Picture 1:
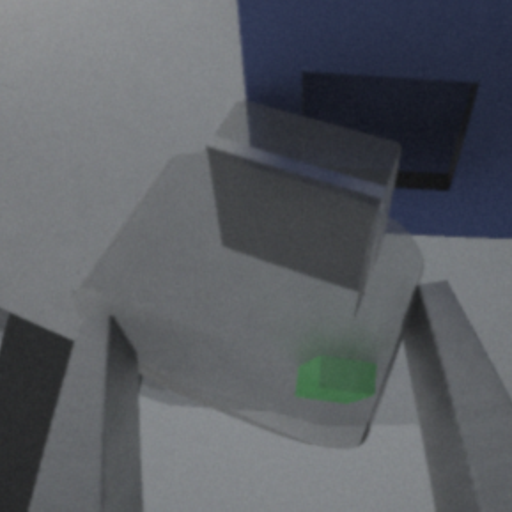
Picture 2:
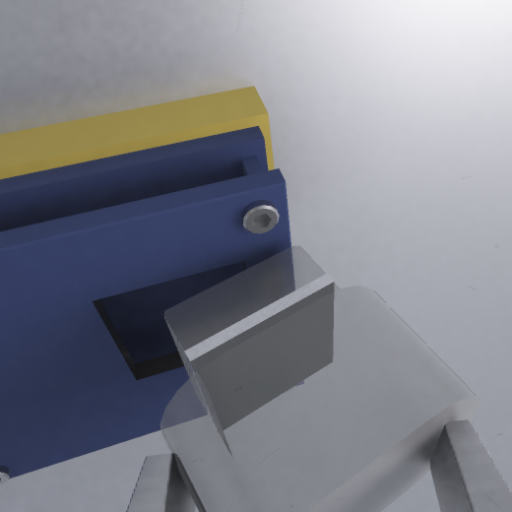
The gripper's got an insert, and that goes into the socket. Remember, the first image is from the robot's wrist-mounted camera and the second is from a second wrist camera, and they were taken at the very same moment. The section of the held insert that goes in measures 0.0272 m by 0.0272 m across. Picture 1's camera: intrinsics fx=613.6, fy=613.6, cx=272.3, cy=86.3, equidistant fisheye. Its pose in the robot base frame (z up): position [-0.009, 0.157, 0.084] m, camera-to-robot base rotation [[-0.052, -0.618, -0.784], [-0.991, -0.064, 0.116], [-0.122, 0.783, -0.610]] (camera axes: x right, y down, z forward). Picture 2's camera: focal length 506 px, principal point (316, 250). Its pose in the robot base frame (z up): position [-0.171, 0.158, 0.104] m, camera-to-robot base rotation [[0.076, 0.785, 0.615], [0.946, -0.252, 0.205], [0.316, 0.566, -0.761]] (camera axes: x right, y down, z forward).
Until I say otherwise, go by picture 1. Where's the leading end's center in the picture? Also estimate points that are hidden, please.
(317, 174)
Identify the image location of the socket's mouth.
(383, 137)
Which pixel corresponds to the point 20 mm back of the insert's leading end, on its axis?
(271, 266)
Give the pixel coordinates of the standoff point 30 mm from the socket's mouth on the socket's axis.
(380, 293)
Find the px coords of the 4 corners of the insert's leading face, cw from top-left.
(244, 100), (398, 142), (380, 238), (252, 198)
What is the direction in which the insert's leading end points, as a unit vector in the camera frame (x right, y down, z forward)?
[0.39, -0.62, 0.68]
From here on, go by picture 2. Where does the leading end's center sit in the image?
(242, 317)
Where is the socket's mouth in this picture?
(186, 324)
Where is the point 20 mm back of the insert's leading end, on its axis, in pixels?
(297, 395)
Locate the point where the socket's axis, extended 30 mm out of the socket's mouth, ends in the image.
(214, 463)
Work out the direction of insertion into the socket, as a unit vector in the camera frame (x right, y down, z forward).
[-0.32, -0.68, 0.66]
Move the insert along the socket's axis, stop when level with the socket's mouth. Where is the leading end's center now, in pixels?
(235, 297)
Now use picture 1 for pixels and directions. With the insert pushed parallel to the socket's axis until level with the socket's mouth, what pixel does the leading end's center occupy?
(319, 149)
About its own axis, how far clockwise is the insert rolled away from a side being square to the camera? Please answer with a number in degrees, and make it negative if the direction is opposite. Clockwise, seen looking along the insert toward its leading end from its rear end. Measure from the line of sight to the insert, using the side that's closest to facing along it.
-15
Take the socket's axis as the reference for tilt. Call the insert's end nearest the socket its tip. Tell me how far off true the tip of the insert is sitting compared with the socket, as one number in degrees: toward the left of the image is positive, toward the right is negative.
-16°
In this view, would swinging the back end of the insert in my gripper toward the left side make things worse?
Yes
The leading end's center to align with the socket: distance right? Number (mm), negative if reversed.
11.1
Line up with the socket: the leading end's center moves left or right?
right
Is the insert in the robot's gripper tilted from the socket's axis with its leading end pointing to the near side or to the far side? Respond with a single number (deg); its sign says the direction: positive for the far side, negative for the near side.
2
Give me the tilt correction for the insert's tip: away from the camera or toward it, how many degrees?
Toward the camera, 2°
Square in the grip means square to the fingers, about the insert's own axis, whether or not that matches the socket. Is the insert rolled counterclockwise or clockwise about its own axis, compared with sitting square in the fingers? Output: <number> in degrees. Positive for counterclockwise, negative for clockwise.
-1
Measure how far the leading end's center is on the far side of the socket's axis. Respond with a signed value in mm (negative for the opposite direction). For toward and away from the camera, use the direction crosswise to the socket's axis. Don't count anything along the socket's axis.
4.1
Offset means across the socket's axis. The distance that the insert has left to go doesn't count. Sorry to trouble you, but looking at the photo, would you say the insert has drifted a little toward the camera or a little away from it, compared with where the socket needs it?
away
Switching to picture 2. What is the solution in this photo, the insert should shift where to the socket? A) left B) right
A
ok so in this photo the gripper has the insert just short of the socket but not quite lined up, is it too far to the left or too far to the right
too far to the right
